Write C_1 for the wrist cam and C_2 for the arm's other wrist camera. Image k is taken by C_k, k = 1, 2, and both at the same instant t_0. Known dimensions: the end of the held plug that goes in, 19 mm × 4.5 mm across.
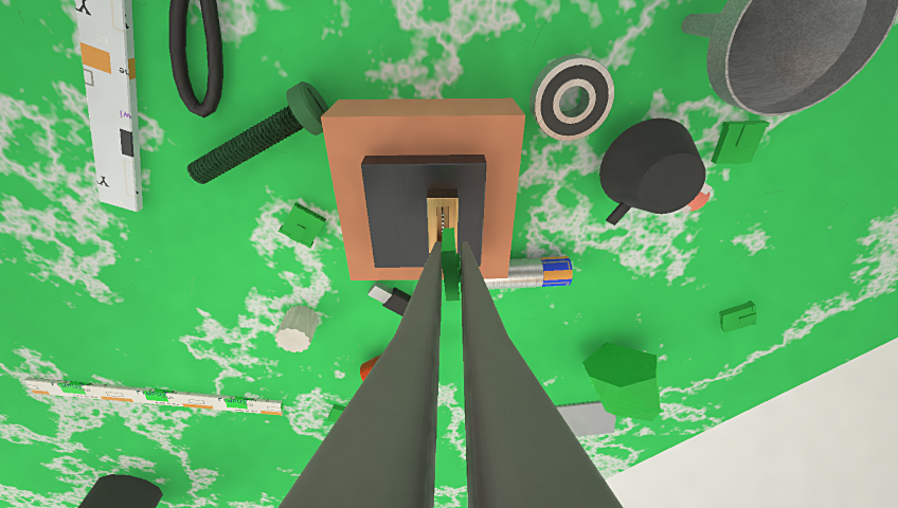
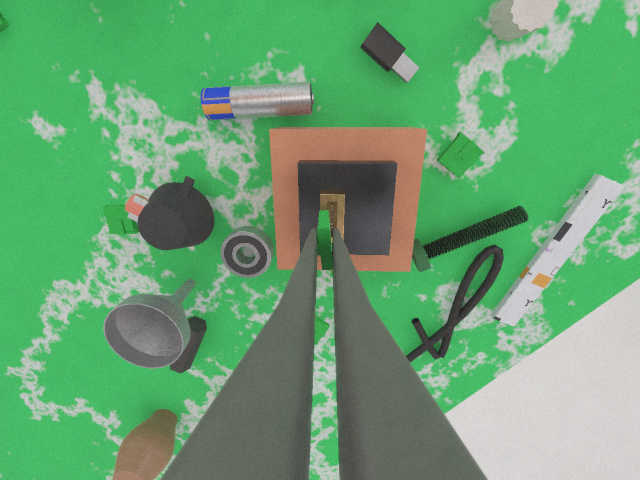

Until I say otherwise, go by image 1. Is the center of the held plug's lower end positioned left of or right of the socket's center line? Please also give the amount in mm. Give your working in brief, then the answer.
Leading end at (450, 249), socket at (442, 227)
Gap along the axis ≈ 16.6 mm
Pushed straight in, it lands at (449, 228)
Its miss has a component of 6.8 px right
Scale that way ≈ 2.29 px/mm
Offset = 6.8 / 2.29 = 3.0 mm
Final answer: Right, 3.0 mm
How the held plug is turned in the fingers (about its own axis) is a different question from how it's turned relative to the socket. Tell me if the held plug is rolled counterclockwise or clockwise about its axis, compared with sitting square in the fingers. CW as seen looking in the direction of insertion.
Counterclockwise
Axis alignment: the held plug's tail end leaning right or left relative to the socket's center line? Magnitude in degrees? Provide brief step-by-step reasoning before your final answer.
Leading end at (450, 249)
20 mm back along its center line: (450, 274)
If it were straight, that would be at (452, 279)
The difference has a component of 1.5 px left
At about 2.81 px/mm, that's 1.5 / 2.81 = 0.5 mm
Its tail end leans asin(0.5 / 20) = 1° that way, so its leading end points right
Final answer: Left, 1°
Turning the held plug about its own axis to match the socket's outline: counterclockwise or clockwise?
Clockwise
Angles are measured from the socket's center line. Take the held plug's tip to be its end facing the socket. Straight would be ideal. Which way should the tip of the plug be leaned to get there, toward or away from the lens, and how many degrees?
Toward the lens, 6°
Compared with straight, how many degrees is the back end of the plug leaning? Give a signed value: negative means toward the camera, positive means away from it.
-6°
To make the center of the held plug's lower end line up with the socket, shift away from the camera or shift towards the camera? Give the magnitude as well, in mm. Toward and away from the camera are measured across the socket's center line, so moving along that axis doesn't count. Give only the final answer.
Towards, 1.0 mm
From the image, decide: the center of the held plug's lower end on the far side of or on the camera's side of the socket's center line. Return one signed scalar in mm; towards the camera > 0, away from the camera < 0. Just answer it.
-1.0
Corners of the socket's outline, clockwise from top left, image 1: (436, 206), (448, 206), (448, 246), (437, 246)
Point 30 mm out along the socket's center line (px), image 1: (443, 267)
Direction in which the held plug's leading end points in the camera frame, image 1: [0.02, -0.47, 0.88]
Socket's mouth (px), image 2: (332, 219)
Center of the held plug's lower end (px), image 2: (325, 228)
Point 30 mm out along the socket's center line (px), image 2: (331, 240)
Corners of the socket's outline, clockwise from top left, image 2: (327, 201), (337, 201), (336, 236), (327, 236)
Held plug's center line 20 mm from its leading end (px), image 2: (325, 248)
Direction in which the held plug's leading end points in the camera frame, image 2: [0.02, -0.47, 0.88]
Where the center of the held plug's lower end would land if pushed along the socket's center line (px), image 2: (326, 217)
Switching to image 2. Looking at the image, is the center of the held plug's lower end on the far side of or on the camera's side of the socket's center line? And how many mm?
Camera's side, 0.8 mm
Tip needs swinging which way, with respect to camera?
Away from the camera.
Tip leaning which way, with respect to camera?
Toward the camera.
